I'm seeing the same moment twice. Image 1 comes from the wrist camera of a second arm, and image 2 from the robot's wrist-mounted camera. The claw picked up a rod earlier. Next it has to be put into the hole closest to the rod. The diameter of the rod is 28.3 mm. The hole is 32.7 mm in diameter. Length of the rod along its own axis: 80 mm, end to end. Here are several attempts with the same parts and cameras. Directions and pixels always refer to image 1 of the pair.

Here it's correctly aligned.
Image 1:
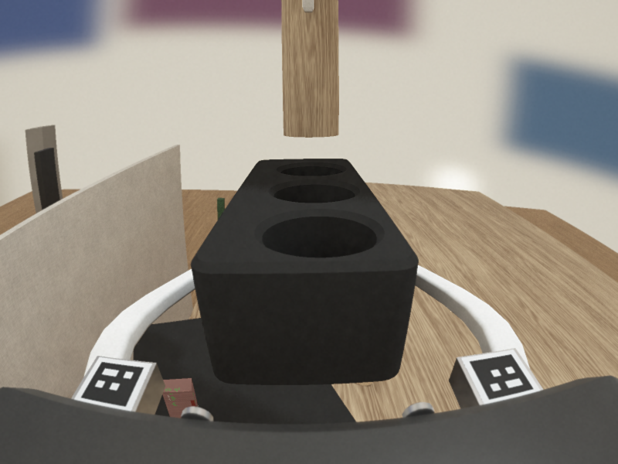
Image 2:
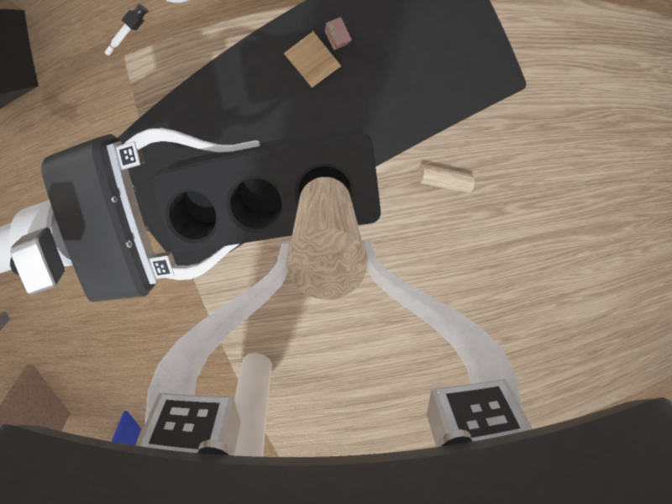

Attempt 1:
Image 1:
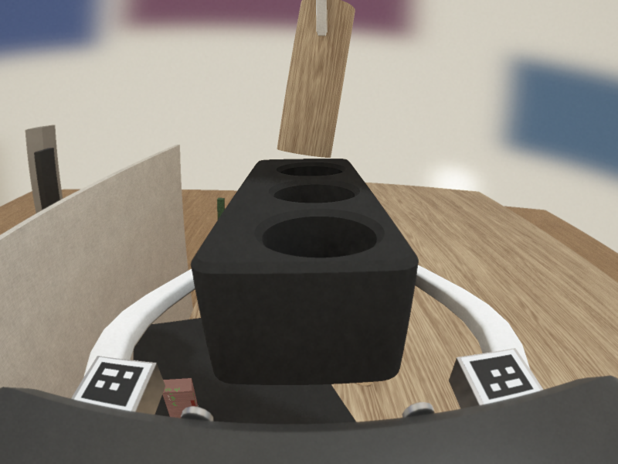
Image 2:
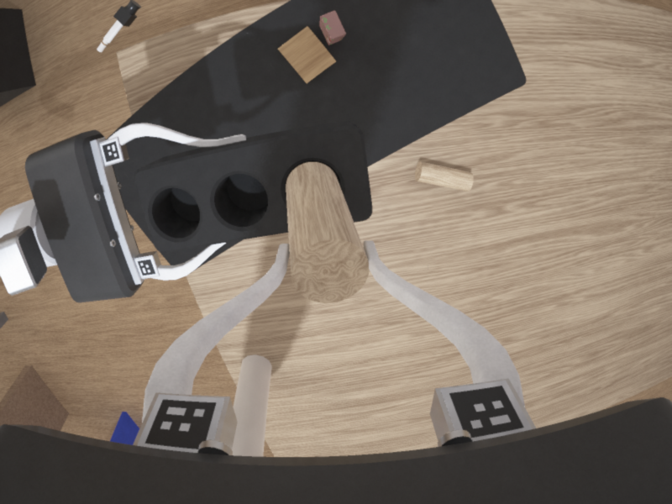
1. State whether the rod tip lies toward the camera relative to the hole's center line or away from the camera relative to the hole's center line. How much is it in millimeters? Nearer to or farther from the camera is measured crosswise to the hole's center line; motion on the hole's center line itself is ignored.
Away, 0.3 mm
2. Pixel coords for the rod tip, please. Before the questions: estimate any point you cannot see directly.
(303, 152)
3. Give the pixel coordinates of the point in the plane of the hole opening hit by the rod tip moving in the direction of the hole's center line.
(304, 168)
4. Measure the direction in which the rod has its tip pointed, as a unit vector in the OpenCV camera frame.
[-0.16, 0.94, 0.29]

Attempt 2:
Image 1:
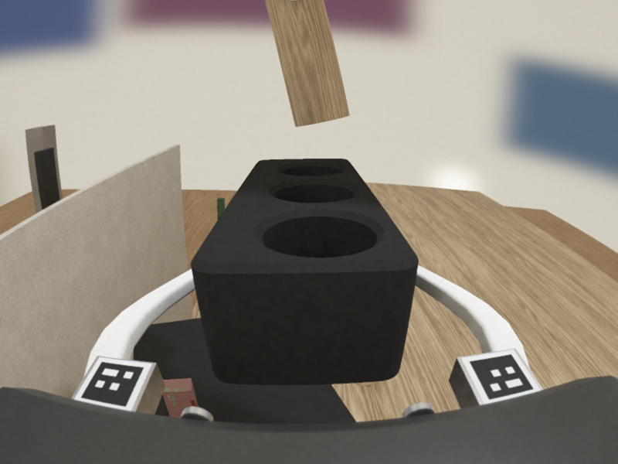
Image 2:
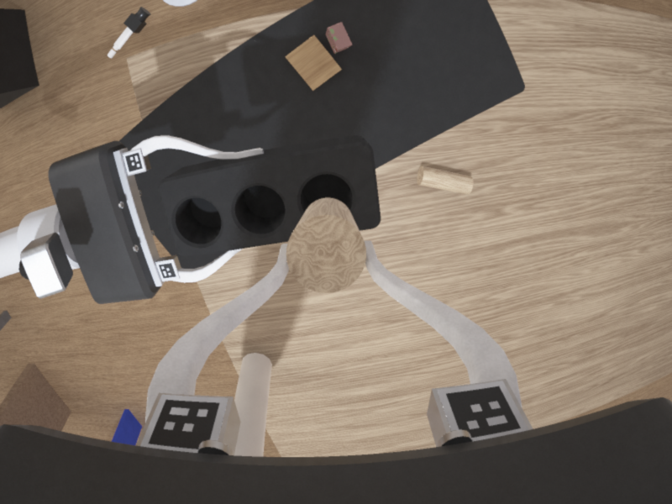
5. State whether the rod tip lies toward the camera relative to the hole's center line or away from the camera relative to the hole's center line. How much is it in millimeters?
Toward, 0.4 mm
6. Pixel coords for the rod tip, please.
(322, 120)
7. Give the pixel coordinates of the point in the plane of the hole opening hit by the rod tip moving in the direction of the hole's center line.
(322, 168)
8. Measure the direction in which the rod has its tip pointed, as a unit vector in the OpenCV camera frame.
[0.22, 0.91, 0.36]

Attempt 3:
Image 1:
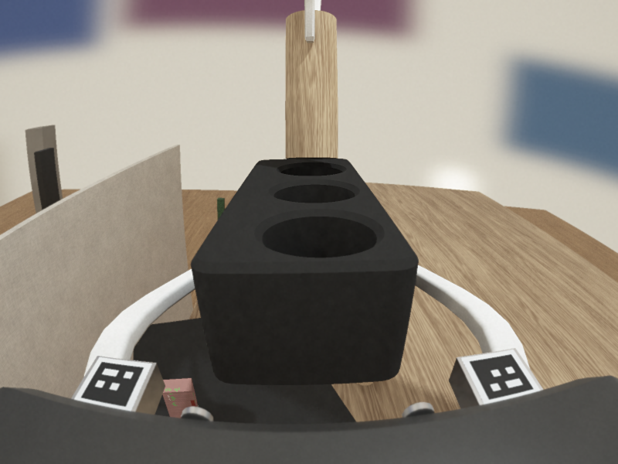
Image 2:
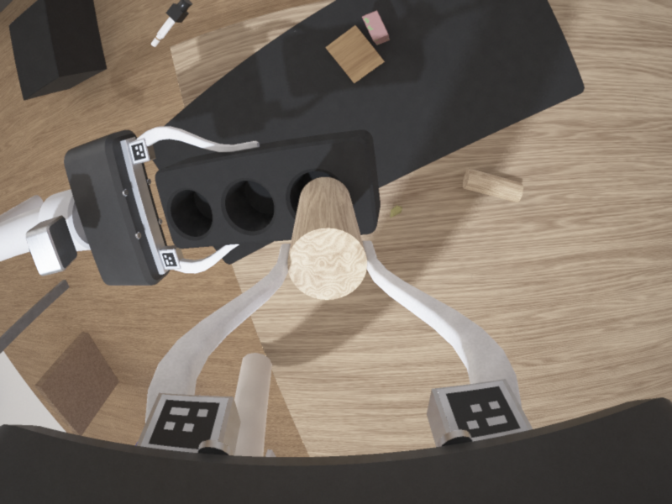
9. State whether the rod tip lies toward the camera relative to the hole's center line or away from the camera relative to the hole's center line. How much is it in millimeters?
Away, 5.9 mm
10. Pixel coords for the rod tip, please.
(311, 158)
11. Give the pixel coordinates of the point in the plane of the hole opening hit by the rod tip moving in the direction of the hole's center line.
(311, 166)
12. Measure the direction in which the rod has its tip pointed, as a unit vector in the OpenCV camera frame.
[0.00, 0.98, 0.18]
